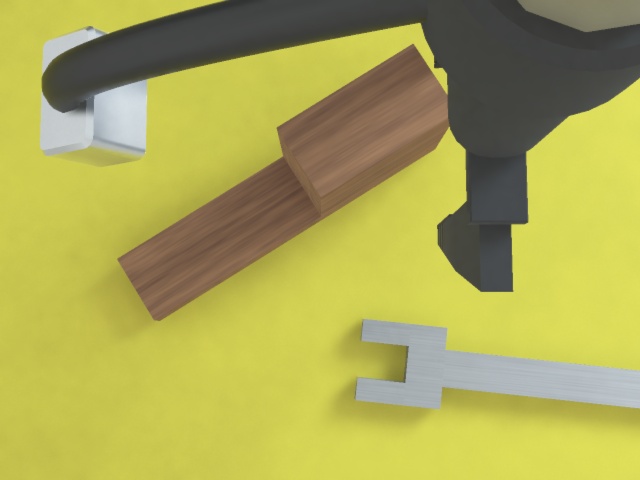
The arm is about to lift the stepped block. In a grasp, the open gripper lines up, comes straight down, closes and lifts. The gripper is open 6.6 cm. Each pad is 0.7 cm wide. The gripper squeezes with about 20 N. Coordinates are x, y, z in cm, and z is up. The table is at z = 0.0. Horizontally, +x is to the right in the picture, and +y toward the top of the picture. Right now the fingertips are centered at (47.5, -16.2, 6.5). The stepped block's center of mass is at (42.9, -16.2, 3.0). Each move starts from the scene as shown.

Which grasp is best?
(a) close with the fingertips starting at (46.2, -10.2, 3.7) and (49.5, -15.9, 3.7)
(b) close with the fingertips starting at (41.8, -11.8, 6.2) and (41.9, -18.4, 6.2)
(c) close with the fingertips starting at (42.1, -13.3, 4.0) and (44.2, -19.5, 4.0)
(c)
